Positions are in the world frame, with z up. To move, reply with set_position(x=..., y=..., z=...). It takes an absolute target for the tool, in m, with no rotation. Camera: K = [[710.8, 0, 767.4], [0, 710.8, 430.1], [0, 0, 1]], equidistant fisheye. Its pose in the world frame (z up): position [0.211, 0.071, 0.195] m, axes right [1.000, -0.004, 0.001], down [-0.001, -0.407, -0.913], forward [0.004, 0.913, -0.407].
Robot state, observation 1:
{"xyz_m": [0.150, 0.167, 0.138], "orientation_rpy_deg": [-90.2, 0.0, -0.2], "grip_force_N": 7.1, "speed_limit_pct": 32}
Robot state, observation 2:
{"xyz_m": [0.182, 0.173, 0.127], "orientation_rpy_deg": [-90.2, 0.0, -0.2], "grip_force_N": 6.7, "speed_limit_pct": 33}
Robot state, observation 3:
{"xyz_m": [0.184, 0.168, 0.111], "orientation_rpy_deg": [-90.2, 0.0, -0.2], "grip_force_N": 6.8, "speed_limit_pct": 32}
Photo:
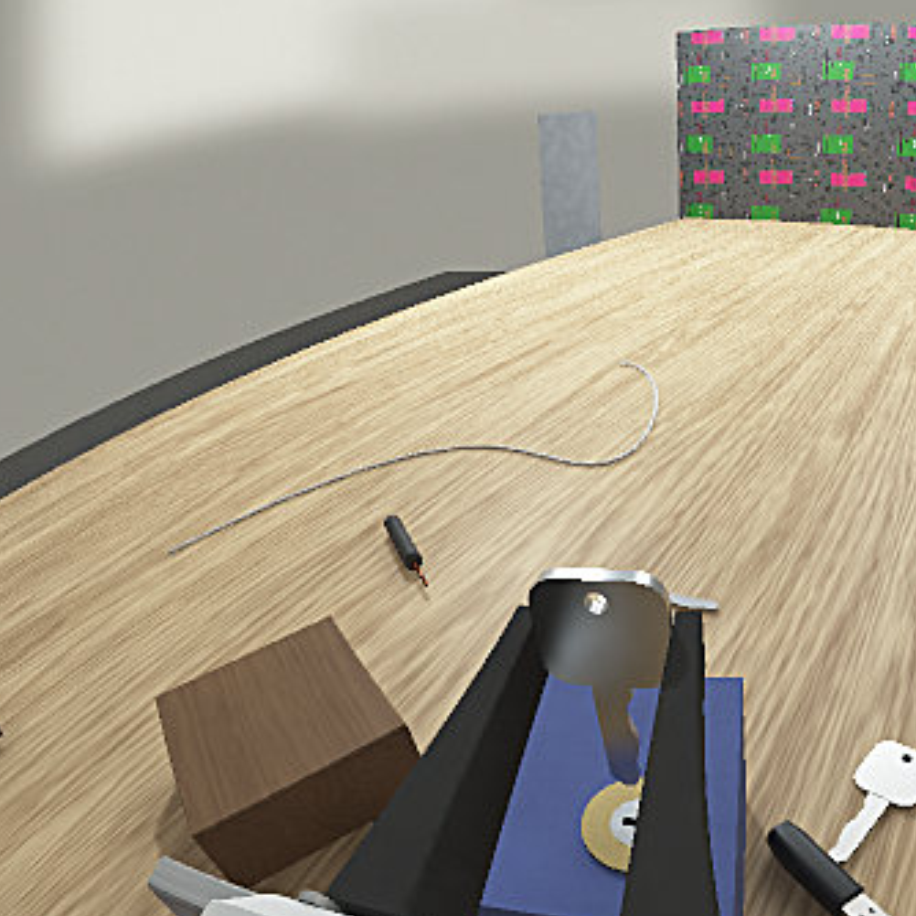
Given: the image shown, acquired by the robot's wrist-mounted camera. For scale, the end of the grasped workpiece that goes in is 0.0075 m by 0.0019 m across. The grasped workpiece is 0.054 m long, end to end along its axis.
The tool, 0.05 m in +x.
set_position(x=0.234, y=0.168, z=0.111)

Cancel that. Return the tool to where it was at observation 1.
set_position(x=0.150, y=0.167, z=0.138)

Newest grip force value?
6.8 N

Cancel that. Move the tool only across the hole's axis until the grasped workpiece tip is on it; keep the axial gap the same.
set_position(x=0.184, y=0.168, z=0.111)
